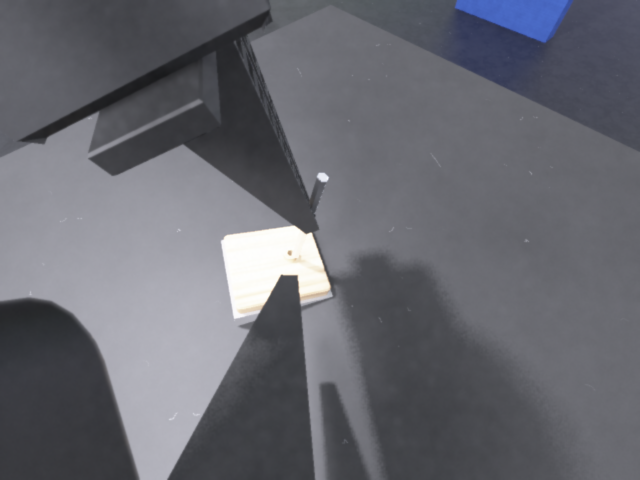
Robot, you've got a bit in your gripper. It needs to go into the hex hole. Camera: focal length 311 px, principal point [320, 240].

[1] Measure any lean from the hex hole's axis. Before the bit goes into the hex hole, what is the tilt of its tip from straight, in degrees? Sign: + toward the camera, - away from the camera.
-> -7°
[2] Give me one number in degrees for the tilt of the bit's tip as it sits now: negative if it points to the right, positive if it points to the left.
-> +3°
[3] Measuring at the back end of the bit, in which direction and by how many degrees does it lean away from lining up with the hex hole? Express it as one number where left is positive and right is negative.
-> -3°
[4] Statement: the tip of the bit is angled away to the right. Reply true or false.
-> false
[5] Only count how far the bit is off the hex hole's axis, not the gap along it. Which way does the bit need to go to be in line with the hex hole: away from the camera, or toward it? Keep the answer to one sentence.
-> It needs to go away from the camera.
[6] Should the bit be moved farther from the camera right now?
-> Yes
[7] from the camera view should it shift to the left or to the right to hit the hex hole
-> to the left
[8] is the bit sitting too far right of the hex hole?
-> yes
